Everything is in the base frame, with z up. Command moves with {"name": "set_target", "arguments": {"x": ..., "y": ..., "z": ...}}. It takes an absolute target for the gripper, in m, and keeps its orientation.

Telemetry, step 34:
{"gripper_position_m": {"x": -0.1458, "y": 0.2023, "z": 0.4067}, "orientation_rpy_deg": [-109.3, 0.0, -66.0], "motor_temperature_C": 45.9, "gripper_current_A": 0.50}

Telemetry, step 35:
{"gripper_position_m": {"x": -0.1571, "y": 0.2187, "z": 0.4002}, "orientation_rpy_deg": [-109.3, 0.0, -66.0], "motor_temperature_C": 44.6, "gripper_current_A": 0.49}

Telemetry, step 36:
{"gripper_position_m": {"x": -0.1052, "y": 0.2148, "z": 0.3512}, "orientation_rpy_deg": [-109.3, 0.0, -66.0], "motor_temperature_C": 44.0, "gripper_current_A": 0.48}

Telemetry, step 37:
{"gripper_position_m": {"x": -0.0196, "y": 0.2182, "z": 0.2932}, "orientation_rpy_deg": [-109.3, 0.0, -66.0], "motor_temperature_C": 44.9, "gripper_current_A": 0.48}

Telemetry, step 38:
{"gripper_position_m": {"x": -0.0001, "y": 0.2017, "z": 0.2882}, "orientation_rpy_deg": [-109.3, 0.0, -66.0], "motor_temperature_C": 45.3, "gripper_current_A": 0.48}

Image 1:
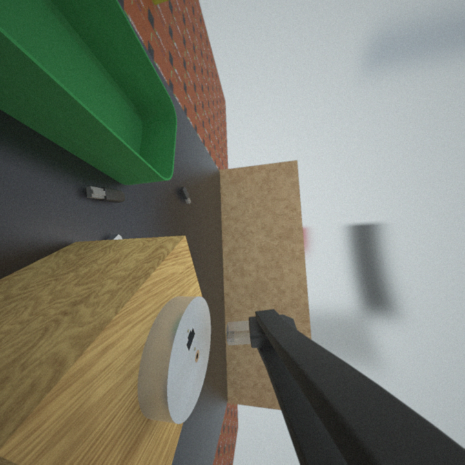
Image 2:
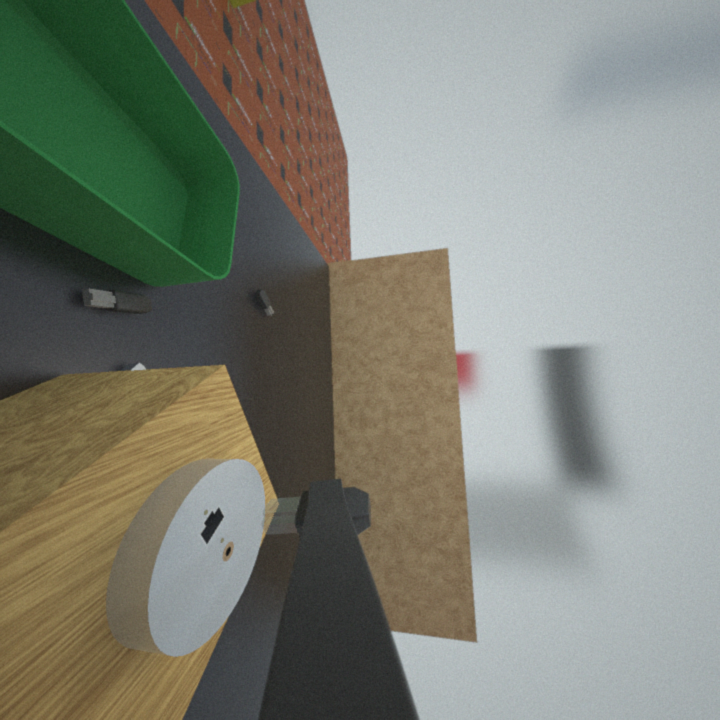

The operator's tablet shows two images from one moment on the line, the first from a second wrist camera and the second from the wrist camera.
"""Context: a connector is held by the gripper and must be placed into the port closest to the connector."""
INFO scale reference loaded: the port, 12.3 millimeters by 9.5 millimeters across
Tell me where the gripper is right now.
{"x": -0.0001, "y": 0.2017, "z": 0.2882}
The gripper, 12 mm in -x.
{"name": "set_target", "arguments": {"x": -0.0121, "y": 0.2017, "z": 0.2882}}
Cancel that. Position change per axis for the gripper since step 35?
{"x": 0.1570, "y": -0.0170, "z": -0.1120}
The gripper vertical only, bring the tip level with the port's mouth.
{"name": "set_target", "arguments": {"x": -0.0001, "y": 0.2017, "z": 0.2625}}
